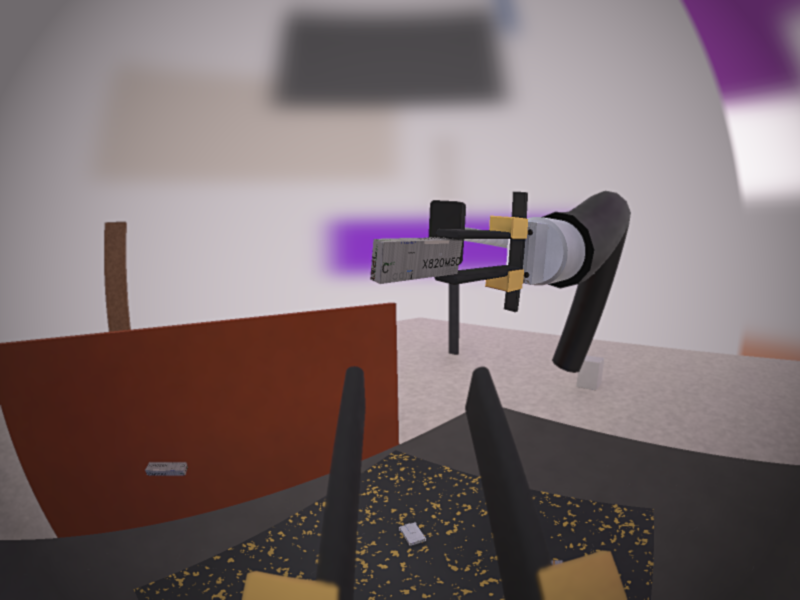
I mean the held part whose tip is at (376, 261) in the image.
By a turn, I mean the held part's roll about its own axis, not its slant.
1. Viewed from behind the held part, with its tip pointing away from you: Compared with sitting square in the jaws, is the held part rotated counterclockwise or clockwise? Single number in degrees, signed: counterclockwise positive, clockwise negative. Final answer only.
7

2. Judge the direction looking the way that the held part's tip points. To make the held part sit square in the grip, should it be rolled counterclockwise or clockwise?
Clockwise

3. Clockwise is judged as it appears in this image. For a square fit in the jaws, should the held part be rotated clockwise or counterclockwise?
Counterclockwise

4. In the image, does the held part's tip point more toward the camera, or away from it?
Toward
